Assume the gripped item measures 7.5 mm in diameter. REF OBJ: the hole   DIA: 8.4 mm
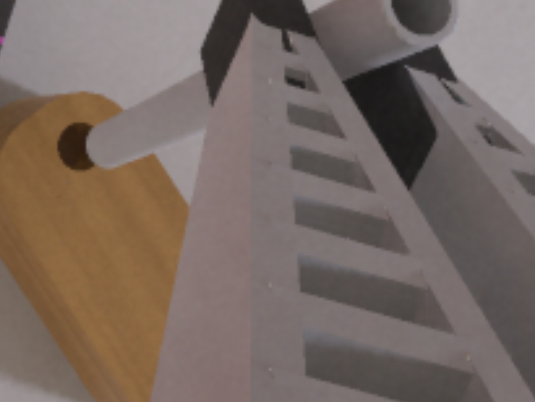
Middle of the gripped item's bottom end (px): [107, 145]
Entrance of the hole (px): [80, 146]
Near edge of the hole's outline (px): [57, 146]
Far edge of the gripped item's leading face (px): [129, 145]
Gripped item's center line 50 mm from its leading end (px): [201, 102]
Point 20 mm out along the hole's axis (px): [118, 147]
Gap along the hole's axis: 13.2 mm
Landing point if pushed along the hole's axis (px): [83, 145]
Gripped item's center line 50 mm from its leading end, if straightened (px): [233, 147]
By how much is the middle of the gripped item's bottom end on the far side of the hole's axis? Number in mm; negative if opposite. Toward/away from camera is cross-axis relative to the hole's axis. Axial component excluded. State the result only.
0.6
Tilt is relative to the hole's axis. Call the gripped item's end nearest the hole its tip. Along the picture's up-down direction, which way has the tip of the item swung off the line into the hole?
Downward
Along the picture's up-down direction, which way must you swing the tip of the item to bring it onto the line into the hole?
Upward
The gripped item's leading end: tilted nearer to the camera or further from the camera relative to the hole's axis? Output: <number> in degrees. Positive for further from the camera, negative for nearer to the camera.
5
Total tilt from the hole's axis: 8°
